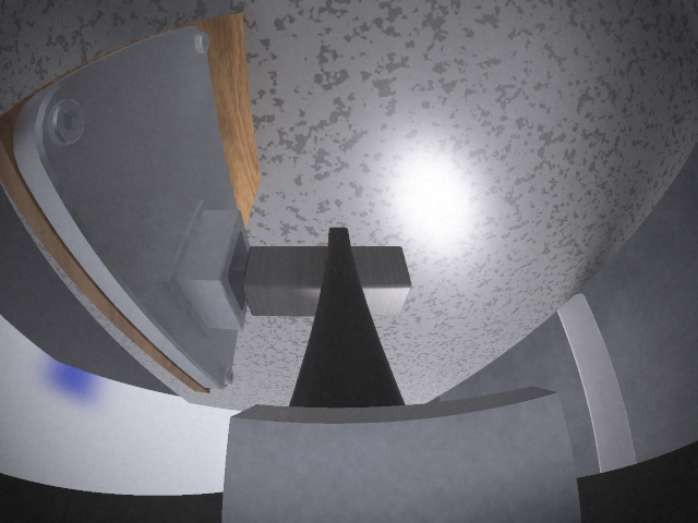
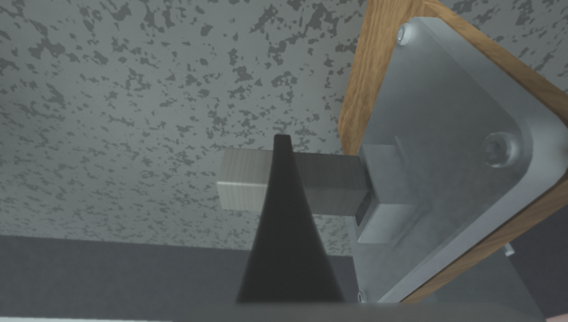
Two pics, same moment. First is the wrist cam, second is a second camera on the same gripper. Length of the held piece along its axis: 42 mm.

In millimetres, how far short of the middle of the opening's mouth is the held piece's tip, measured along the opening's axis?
1.7 mm

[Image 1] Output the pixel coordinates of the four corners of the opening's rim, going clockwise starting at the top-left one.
(240, 227), (251, 266), (242, 313), (226, 277)

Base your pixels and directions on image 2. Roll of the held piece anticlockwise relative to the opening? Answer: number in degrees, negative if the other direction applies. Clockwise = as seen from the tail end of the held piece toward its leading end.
-1.2

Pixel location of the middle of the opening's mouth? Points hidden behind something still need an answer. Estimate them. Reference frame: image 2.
(359, 193)

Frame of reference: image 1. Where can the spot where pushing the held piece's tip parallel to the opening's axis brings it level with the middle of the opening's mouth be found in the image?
(244, 281)

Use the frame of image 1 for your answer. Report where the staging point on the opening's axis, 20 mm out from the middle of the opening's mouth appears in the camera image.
(316, 272)

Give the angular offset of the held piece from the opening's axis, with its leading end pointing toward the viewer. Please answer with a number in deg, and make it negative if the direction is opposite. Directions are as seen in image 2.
0.3

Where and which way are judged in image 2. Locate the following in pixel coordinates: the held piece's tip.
(357, 186)

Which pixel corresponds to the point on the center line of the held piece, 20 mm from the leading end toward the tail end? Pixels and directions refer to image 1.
(323, 281)

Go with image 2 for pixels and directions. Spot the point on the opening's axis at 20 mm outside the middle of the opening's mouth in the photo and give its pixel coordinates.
(297, 192)

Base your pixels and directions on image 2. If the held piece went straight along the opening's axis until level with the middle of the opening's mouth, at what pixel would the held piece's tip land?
(362, 186)

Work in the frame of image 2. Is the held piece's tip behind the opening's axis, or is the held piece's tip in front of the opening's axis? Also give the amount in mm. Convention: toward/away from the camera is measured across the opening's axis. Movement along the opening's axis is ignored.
3.5 mm in front

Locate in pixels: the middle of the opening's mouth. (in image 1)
(241, 271)

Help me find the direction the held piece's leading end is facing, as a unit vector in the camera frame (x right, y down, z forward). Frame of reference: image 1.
[-1.00, 0.00, -0.08]

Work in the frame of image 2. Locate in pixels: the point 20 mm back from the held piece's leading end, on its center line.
(293, 182)

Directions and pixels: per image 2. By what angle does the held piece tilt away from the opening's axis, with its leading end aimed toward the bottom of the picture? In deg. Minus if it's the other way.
2.2

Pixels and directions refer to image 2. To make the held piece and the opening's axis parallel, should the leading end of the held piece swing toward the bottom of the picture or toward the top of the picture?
up

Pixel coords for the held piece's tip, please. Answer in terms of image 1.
(250, 281)
